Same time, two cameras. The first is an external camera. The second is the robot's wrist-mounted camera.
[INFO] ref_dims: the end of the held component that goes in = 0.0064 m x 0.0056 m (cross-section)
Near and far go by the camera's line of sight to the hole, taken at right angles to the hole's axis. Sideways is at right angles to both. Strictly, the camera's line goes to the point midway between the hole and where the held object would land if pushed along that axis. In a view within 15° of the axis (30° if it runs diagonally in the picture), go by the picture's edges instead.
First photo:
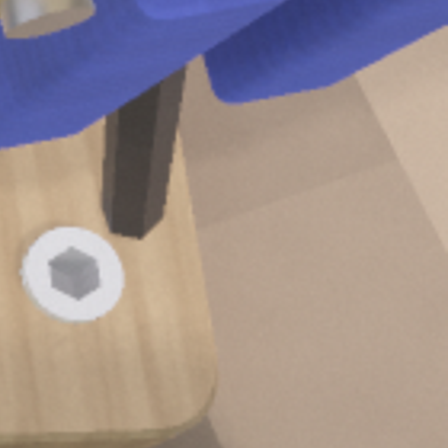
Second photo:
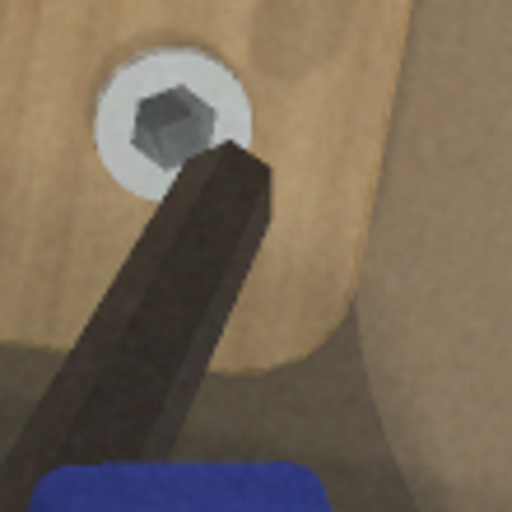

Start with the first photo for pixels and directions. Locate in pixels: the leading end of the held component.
x=131, y=213
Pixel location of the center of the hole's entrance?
x=74, y=273
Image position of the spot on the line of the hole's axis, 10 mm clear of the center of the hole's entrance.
x=108, y=247
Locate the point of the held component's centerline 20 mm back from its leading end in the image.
x=138, y=152
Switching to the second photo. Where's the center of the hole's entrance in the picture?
x=173, y=128
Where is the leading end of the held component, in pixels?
x=230, y=186
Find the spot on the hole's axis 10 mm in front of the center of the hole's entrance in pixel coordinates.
x=198, y=184
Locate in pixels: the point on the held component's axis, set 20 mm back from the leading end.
x=170, y=301
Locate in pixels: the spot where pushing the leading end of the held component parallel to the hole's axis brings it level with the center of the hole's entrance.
x=189, y=100
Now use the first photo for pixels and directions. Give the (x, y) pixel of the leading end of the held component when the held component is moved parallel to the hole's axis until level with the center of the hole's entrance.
x=78, y=255
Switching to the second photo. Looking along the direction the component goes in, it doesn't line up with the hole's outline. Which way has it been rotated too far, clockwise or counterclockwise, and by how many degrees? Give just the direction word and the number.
counterclockwise 9.3
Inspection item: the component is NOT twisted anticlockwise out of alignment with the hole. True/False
False
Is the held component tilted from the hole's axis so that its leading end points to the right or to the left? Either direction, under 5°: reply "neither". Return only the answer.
right
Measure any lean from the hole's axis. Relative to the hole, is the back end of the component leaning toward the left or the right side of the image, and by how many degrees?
Toward the left side, 16.7 degrees
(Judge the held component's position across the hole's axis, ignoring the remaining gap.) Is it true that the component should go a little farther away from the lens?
Yes
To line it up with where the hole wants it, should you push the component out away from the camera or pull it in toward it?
Push out
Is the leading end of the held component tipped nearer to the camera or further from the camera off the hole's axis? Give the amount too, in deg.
further, 12.6°
